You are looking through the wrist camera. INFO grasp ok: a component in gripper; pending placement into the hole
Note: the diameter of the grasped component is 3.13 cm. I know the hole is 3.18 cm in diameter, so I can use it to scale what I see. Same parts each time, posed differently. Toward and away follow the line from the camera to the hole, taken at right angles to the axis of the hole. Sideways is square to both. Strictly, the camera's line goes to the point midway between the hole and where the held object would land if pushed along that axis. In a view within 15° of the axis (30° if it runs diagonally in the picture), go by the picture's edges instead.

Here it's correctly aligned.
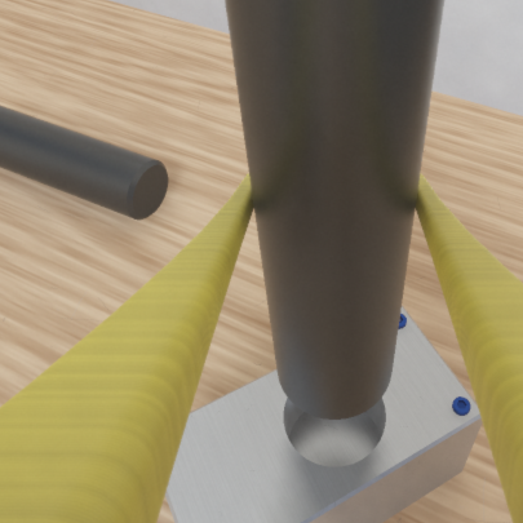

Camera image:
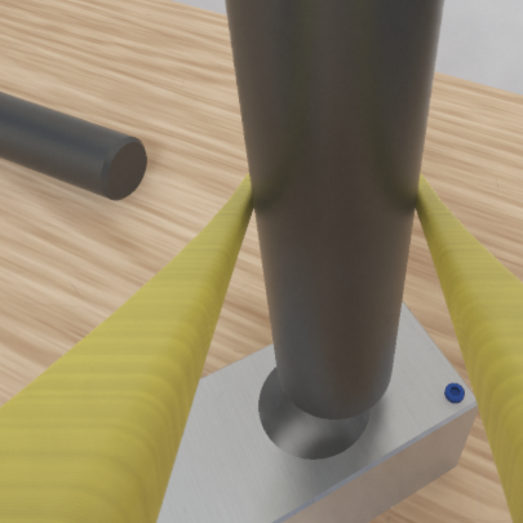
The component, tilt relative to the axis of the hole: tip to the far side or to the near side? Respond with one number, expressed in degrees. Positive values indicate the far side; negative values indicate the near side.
0

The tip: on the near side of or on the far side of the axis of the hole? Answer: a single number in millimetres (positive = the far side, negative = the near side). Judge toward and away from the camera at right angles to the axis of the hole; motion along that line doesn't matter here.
5

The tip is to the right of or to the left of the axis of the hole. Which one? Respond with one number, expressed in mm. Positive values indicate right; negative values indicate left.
6
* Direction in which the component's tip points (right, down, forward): [0.00, 0.69, 0.72]

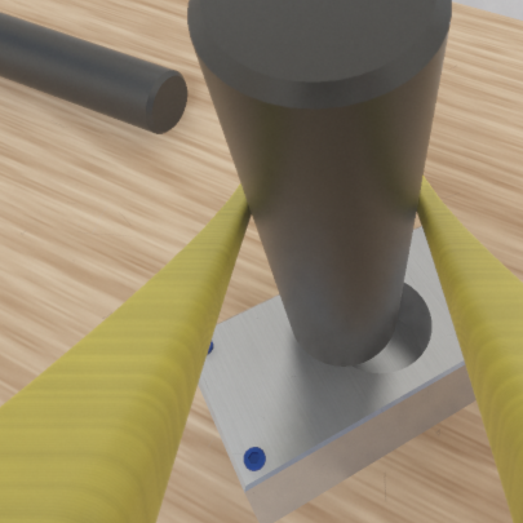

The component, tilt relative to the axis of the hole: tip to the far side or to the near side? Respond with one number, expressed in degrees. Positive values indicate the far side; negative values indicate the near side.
10

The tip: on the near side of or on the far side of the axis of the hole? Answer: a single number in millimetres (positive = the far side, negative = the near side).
0

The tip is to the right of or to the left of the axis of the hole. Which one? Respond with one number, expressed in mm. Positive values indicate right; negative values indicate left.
-10
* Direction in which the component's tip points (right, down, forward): [0.04, 0.48, 0.88]

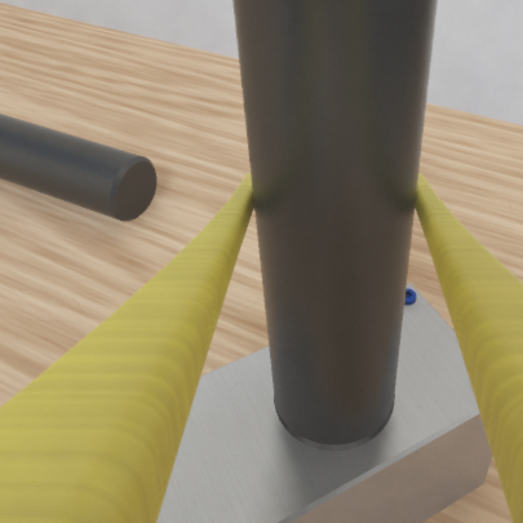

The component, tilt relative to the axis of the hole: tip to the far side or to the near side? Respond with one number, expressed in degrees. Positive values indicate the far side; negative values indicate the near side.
0

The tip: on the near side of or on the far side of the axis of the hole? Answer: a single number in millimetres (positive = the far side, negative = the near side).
0

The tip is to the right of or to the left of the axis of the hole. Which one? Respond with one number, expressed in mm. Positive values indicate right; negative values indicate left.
0
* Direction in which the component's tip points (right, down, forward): [0.00, 0.78, 0.63]

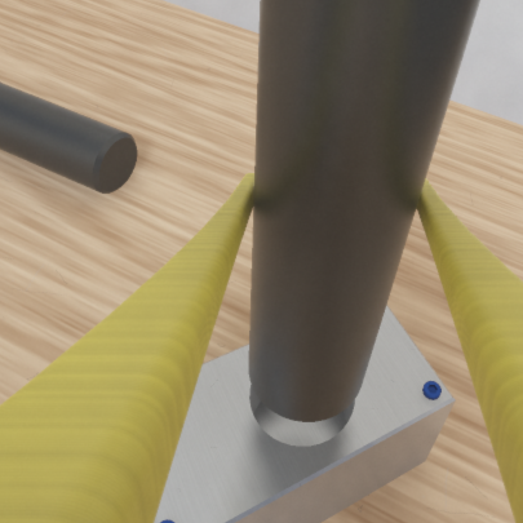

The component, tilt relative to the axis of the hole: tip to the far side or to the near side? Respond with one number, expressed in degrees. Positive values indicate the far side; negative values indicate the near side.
0

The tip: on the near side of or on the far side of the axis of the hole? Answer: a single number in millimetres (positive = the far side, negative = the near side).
-3
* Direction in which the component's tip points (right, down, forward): [-0.11, 0.70, 0.71]

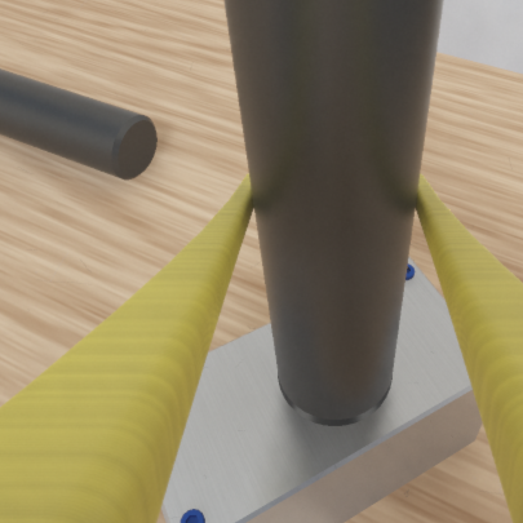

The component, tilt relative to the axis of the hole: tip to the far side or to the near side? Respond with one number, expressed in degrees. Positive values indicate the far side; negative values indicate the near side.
0

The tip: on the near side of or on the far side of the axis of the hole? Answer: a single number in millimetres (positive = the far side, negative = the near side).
0

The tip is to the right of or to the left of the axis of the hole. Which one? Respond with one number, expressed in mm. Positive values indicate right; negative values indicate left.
0
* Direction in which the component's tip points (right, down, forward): [0.00, 0.69, 0.72]

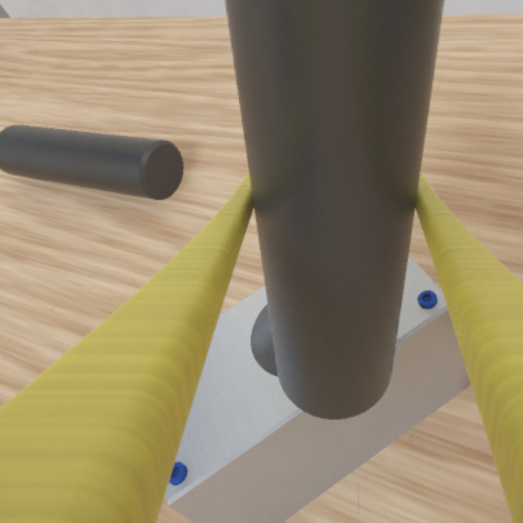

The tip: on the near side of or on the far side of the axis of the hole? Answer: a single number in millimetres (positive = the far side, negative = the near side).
-20

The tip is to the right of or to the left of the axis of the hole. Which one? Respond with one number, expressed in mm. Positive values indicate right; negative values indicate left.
2
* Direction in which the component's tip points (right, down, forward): [0.00, 0.69, 0.72]

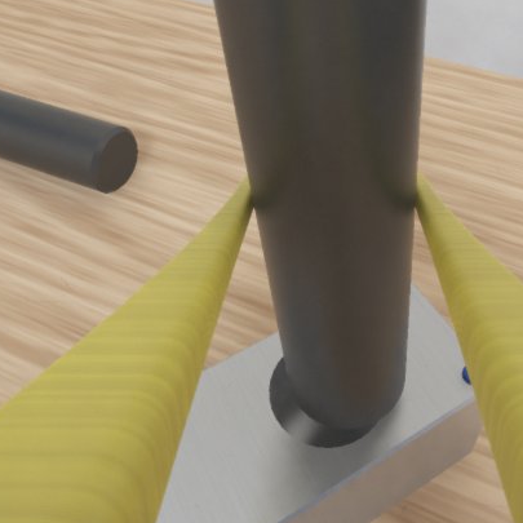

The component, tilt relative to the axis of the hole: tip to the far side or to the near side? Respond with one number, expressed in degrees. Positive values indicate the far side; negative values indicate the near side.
-3

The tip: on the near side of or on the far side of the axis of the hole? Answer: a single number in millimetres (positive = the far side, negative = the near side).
3

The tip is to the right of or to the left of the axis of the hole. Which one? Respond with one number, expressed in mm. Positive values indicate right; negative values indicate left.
5
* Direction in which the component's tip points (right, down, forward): [0.05, 0.72, 0.69]
